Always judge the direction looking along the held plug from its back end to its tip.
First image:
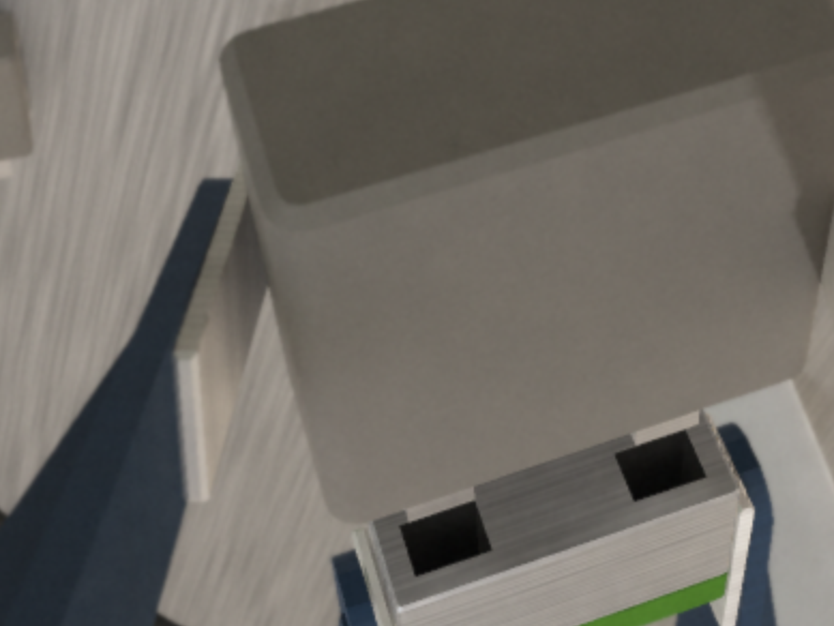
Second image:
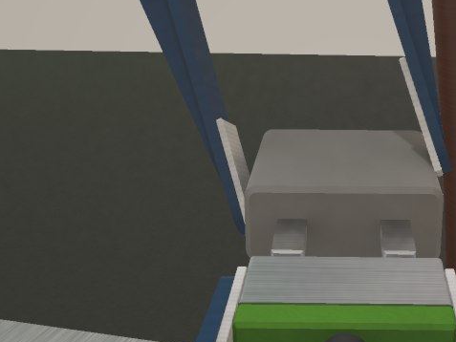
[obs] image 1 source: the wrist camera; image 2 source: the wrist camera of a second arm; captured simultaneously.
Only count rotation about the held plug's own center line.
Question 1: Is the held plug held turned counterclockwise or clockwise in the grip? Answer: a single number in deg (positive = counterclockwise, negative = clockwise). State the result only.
+20
